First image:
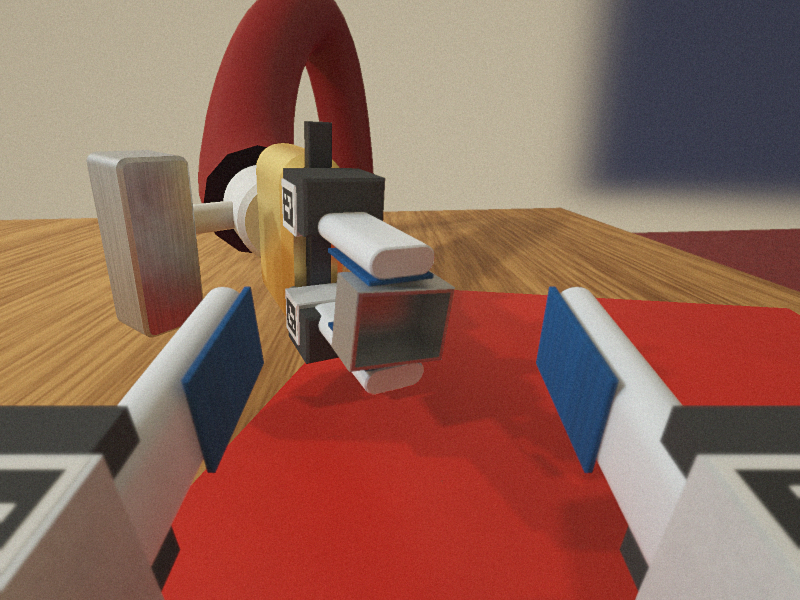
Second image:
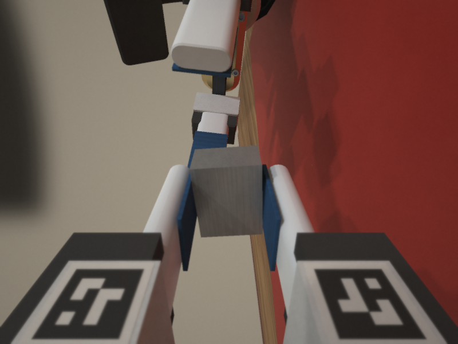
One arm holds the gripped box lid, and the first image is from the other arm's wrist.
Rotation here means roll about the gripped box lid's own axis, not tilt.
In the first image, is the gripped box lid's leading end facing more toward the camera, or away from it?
toward
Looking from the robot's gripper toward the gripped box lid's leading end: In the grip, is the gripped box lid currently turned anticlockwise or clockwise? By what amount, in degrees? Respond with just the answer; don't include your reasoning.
4° anticlockwise
